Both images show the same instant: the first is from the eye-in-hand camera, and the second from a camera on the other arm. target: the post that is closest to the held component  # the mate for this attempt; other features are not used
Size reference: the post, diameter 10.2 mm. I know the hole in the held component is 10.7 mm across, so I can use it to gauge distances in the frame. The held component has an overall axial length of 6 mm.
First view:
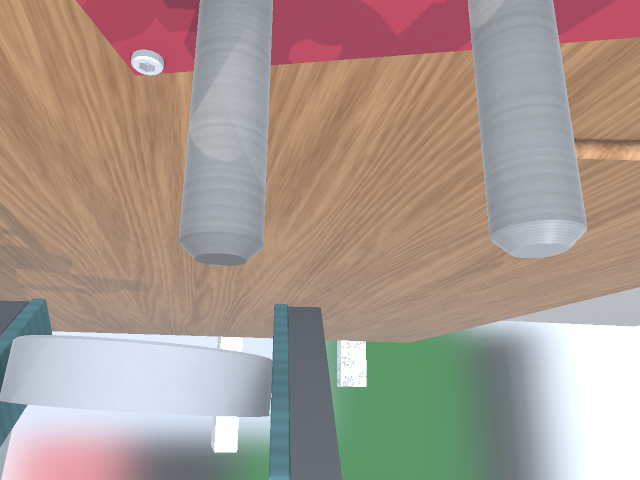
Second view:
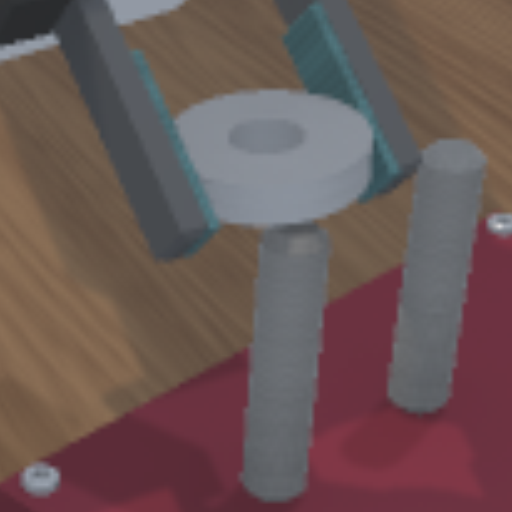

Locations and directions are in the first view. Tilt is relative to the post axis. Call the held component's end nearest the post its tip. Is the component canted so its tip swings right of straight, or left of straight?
Right

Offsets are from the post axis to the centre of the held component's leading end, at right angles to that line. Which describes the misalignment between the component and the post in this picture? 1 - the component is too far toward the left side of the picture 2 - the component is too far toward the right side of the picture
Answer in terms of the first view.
1

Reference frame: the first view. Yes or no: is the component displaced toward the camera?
No
